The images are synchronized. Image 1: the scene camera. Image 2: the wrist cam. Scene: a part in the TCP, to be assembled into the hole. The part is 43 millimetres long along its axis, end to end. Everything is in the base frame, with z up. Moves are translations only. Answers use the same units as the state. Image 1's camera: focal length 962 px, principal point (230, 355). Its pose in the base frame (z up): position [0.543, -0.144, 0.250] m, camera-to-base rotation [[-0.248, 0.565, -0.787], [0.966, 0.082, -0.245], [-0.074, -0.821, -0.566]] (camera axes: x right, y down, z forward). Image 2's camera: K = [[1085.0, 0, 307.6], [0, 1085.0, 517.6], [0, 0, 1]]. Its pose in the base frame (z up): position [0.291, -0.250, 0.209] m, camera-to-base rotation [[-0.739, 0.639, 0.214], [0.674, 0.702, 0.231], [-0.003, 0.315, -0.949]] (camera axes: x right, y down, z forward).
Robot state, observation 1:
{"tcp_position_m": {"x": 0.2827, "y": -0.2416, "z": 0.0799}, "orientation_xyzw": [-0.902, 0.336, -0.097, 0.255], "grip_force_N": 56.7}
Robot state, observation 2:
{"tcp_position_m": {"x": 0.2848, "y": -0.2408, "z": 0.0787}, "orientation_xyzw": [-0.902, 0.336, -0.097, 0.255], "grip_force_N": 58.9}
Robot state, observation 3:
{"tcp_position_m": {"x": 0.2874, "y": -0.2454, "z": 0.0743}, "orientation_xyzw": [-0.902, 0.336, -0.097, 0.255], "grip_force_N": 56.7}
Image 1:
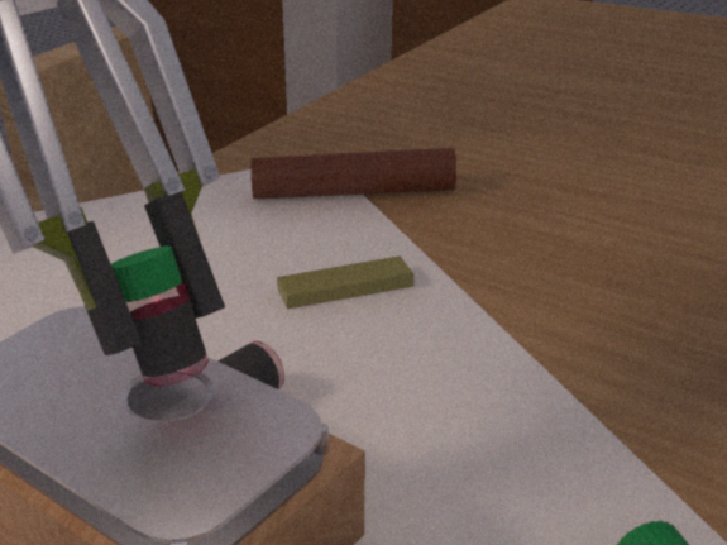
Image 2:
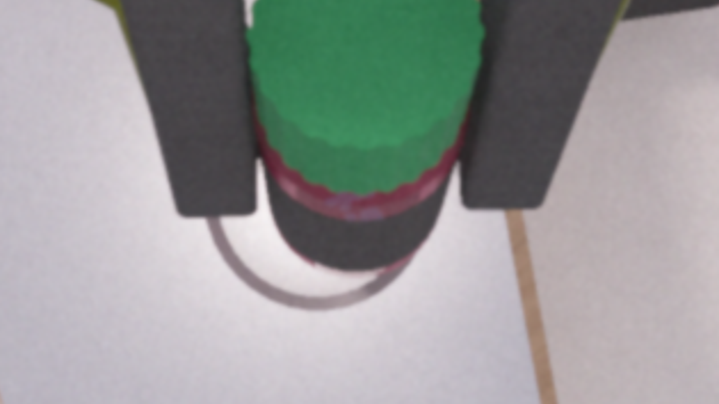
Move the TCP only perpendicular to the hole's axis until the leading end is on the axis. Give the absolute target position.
{"x": 0.2909, "y": -0.2488, "z": 0.0743}
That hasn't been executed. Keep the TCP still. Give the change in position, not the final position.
{"x": 0.0000, "y": 0.0000, "z": 0.0000}
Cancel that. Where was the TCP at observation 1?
{"x": 0.2827, "y": -0.2416, "z": 0.0799}
